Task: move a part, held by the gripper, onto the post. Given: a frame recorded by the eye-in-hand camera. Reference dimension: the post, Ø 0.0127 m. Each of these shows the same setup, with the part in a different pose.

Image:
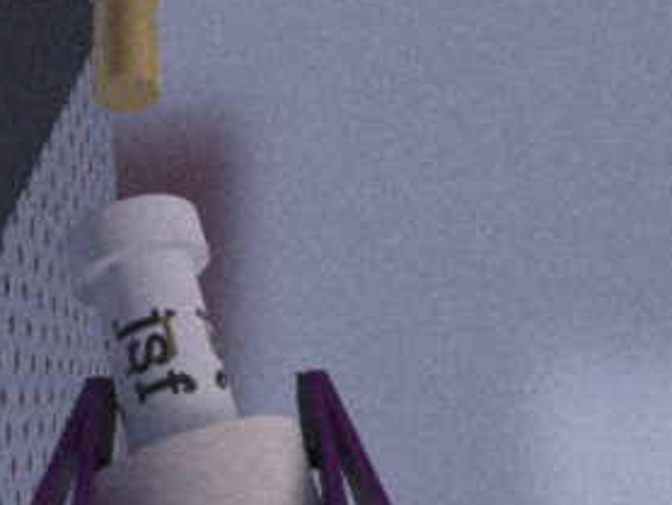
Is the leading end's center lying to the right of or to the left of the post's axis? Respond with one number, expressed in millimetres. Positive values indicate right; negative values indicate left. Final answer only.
0.2
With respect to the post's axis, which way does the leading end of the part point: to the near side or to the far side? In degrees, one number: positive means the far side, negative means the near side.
2
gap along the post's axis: 30.7 mm

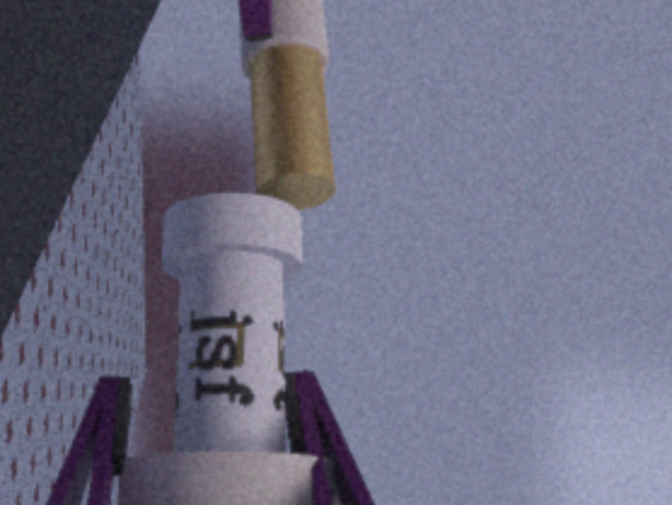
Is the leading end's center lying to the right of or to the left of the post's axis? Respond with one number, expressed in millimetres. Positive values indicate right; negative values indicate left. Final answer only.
-10.4
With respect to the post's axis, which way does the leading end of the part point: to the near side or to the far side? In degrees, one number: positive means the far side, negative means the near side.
-5
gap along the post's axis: 1.6 mm

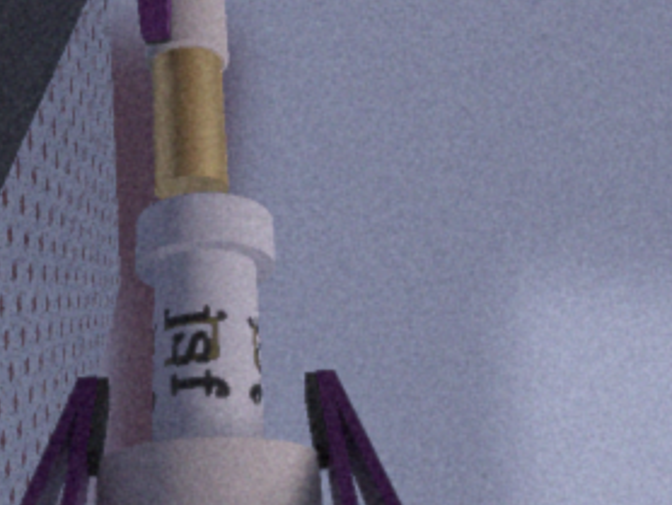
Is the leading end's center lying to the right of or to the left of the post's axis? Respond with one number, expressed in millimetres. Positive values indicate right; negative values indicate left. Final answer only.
1.9
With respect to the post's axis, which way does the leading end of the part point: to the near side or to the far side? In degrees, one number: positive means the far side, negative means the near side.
6
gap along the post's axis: 6.9 mm

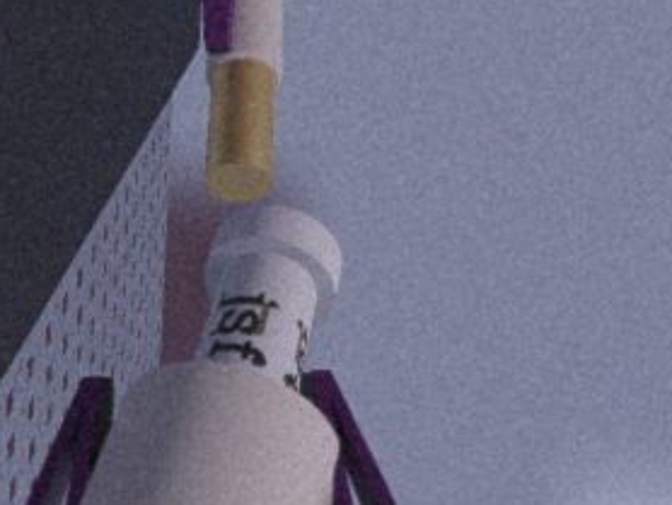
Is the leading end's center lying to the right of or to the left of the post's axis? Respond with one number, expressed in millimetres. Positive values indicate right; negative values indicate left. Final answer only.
7.3
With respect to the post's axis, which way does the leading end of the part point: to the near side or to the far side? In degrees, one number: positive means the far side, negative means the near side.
18
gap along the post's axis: 14.3 mm

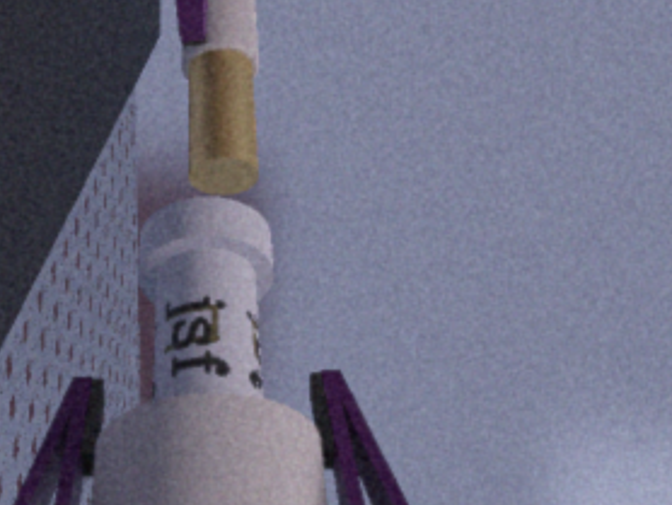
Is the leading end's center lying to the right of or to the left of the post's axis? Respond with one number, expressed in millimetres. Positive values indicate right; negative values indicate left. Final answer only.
-3.5
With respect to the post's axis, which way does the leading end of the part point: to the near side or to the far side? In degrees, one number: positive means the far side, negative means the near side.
10
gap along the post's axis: 12.4 mm

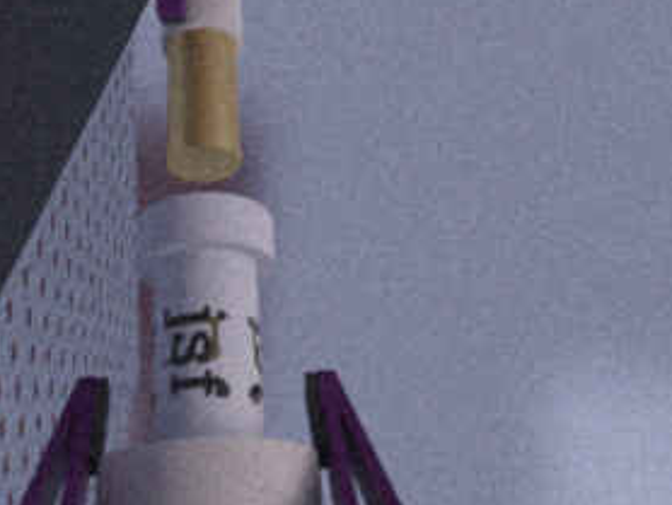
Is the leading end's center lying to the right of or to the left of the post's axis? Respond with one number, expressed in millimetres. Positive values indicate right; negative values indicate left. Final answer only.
0.0
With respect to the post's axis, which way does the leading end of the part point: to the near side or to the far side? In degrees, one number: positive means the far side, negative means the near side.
0
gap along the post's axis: 11.0 mm

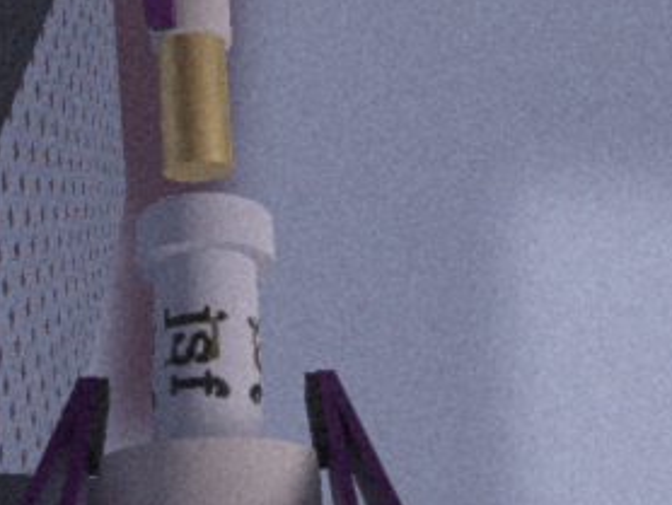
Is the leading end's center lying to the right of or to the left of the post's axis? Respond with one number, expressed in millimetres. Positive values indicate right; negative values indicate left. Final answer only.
0.6
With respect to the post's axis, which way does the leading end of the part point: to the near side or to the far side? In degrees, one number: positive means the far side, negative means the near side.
12
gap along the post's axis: 11.8 mm

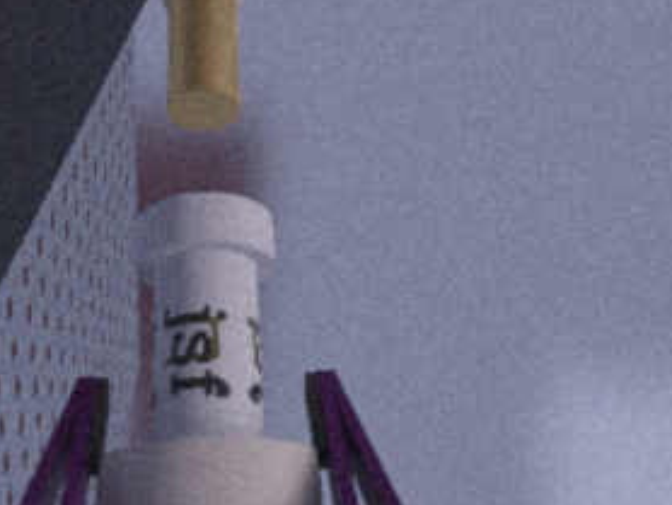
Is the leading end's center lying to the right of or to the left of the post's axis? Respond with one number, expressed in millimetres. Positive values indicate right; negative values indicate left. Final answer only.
-0.2
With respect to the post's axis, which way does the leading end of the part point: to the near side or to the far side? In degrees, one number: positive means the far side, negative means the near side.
0
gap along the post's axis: 18.9 mm
